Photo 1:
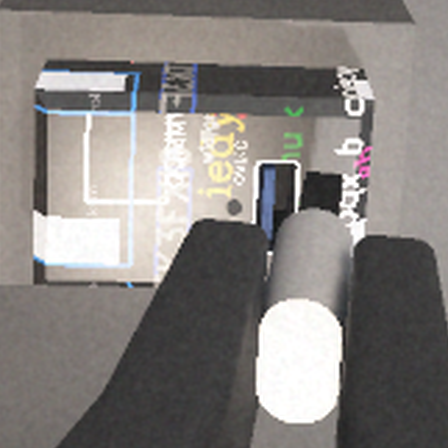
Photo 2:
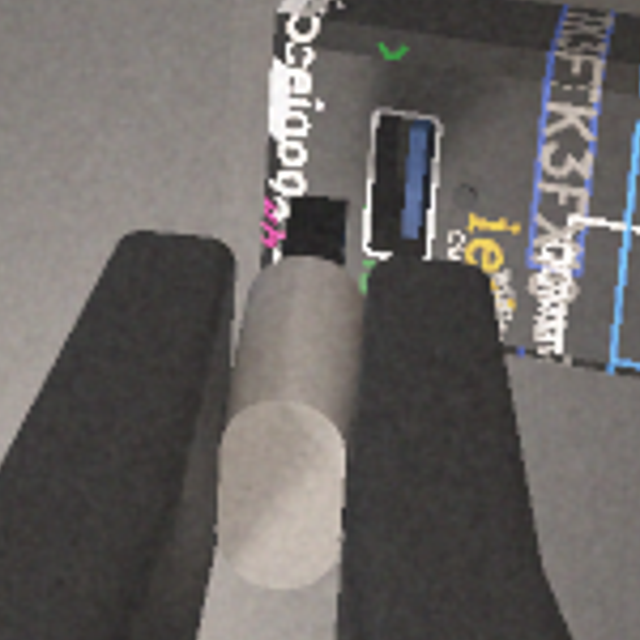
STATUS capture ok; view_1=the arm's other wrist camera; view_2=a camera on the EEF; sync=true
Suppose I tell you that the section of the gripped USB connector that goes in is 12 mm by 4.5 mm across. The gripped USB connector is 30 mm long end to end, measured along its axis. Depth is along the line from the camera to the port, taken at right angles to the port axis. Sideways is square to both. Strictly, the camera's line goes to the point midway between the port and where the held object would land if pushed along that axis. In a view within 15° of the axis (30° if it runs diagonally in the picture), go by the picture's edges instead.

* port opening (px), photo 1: (275, 207)
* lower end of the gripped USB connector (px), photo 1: (321, 217)
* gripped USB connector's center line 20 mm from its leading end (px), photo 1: (307, 306)
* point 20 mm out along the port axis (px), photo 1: (284, 289)
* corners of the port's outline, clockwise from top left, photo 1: (258, 162), (297, 163), (291, 252), (253, 251)
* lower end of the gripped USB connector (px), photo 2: (315, 265)
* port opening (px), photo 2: (401, 186)
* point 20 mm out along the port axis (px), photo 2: (350, 303)
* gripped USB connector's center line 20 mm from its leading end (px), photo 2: (294, 406)
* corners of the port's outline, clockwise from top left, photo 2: (377, 111), (437, 121), (425, 260), (367, 250)
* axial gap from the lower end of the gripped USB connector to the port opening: 9.2 mm
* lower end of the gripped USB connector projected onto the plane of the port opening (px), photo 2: (341, 214)
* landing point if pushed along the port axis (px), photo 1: (315, 184)

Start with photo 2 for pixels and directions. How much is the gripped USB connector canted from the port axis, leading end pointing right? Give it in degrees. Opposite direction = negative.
-8

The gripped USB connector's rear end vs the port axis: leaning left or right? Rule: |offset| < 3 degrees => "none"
right

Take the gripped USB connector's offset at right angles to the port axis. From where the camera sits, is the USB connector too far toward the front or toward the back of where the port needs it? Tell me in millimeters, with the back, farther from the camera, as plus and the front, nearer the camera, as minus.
+4.8 mm

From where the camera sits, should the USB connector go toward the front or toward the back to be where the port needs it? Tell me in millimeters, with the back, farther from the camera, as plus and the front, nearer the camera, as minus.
-4.8 mm

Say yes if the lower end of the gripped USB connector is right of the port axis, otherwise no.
no

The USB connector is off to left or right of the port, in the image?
Left

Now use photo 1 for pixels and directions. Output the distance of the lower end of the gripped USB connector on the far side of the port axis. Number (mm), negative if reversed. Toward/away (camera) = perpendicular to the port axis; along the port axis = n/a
-2.4
